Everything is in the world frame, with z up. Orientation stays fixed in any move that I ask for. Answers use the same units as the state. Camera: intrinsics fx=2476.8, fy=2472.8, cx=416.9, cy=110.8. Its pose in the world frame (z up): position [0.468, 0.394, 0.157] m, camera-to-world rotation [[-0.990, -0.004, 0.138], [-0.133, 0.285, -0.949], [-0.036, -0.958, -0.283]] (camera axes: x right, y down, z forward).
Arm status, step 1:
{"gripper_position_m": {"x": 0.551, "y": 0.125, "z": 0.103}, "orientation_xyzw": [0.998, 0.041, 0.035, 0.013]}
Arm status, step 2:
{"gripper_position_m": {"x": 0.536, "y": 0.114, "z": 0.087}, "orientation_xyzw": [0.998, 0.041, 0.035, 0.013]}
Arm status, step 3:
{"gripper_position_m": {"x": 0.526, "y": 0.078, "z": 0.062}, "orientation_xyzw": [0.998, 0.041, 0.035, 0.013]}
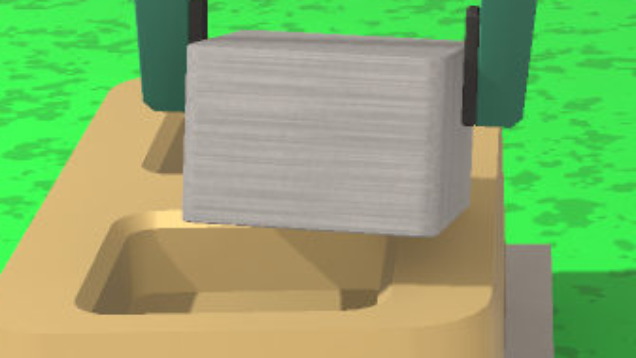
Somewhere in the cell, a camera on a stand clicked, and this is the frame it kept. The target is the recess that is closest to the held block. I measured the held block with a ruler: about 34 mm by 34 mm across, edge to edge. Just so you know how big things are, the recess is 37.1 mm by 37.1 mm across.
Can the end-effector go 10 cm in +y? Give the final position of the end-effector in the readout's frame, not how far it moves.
{"x": 0.526, "y": 0.178, "z": 0.062}

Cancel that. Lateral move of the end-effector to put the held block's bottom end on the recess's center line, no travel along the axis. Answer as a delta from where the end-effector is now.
{"x": 0.011, "y": 0.005, "z": 0.000}
